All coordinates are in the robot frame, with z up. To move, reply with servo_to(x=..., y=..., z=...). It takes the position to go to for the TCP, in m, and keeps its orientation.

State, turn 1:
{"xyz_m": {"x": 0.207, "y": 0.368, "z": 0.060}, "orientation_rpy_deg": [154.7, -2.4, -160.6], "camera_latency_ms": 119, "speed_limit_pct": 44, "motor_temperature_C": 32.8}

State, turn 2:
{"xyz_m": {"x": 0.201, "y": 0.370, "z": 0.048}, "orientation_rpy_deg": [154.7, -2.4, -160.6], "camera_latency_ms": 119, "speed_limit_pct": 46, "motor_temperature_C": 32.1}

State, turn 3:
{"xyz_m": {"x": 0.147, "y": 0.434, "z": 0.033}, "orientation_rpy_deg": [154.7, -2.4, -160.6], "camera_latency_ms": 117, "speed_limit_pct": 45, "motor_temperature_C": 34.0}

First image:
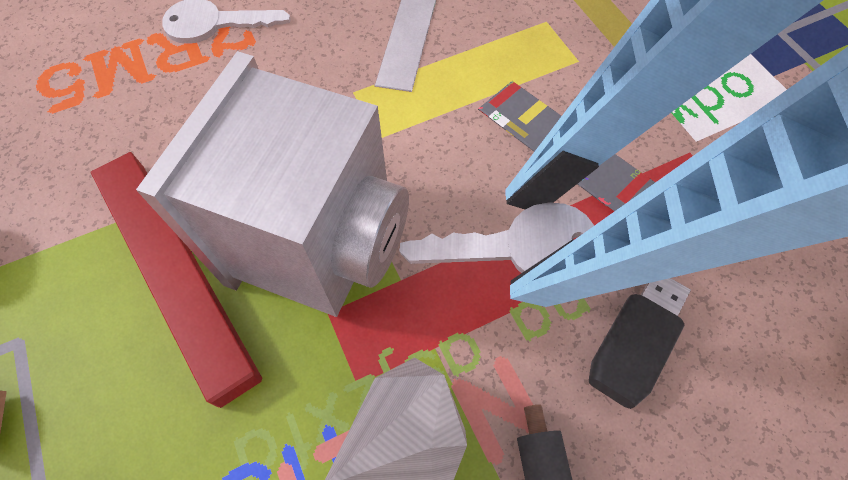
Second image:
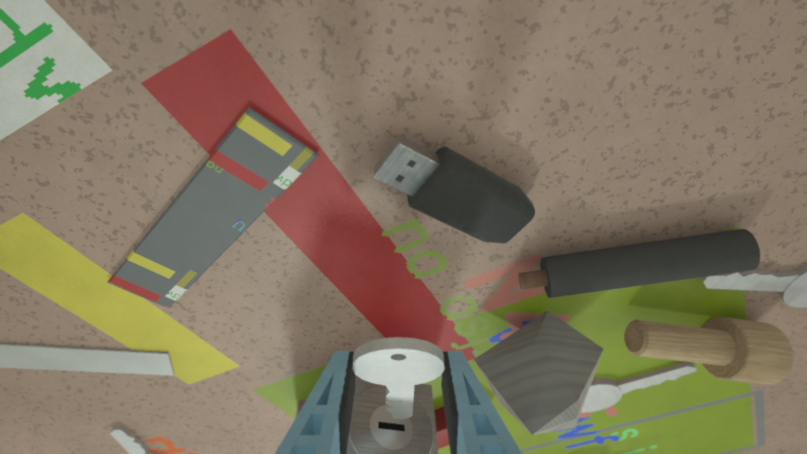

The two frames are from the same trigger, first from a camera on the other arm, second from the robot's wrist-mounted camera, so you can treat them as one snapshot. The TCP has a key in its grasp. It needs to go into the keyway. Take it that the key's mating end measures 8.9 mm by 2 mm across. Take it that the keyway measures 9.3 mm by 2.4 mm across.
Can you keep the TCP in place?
servo_to(x=0.147, y=0.434, z=0.033)
